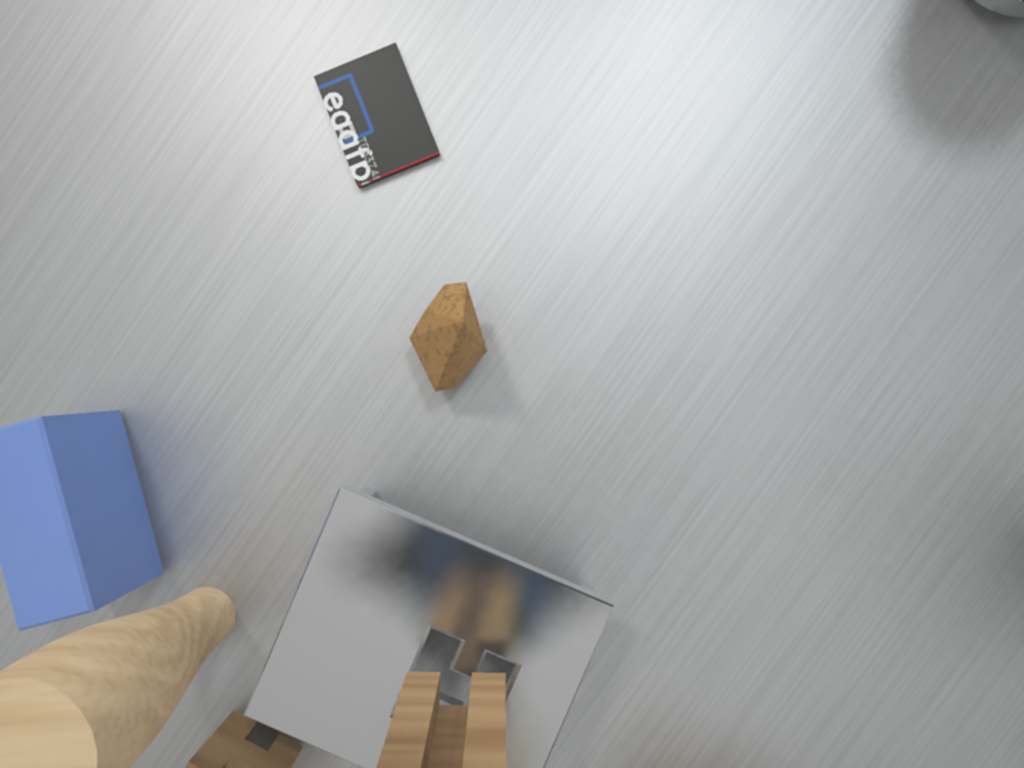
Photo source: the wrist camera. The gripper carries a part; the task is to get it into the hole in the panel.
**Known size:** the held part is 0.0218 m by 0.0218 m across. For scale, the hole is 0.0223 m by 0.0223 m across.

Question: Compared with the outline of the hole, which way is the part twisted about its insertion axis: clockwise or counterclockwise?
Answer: It's twisted counterclockwise.

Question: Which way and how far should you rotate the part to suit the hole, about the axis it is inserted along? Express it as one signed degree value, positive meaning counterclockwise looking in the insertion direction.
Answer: -22°

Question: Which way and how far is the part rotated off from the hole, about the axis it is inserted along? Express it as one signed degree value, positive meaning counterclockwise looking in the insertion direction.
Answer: +22°

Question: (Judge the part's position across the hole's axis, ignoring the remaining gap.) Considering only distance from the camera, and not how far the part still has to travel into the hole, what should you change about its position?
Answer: Move it closer to the camera

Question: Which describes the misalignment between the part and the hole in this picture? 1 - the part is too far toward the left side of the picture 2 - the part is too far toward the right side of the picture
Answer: 2

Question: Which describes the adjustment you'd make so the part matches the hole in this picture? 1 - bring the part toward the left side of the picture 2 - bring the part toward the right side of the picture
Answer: 1

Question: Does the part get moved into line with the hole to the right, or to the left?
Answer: left

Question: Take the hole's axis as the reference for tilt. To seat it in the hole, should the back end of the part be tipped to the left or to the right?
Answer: left
